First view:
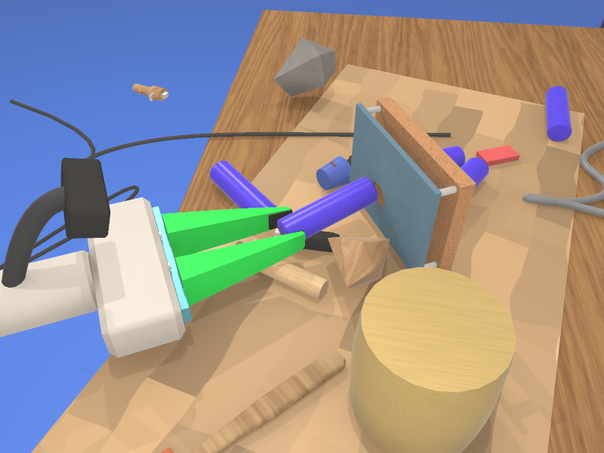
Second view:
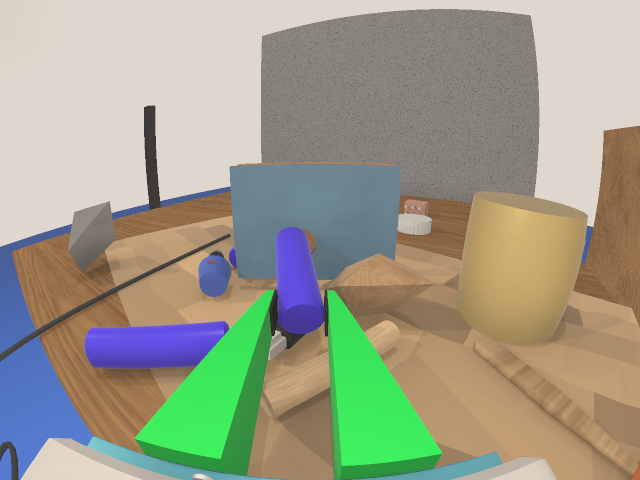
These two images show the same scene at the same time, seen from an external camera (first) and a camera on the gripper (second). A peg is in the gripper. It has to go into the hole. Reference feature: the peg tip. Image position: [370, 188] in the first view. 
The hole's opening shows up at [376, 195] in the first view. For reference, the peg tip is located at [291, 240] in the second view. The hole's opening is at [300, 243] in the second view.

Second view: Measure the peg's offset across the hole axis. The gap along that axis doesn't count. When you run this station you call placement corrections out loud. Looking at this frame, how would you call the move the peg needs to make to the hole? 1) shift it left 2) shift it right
2
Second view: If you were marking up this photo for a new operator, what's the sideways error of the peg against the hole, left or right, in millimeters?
Left, 6.8 mm
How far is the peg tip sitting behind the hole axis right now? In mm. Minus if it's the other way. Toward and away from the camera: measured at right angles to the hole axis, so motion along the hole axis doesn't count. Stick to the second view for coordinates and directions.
-2.2
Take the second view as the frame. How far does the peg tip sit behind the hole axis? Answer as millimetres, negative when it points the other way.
-2.2
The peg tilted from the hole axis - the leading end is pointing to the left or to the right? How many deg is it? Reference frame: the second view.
10° left
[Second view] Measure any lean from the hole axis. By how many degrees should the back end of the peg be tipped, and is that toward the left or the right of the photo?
10°, toward the left.
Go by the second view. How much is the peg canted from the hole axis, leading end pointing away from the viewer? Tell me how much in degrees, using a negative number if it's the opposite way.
-8
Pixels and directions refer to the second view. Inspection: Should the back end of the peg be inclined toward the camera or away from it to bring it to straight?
The back end should be inclined 8° toward the camera.
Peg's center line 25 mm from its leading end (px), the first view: [345, 201]
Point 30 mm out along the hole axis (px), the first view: [343, 204]
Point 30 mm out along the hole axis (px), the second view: [297, 258]
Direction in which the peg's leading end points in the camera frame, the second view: [-0.14, -0.45, 0.88]
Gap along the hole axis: 3.0 mm
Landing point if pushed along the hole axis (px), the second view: [291, 239]
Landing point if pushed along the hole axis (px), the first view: [374, 187]
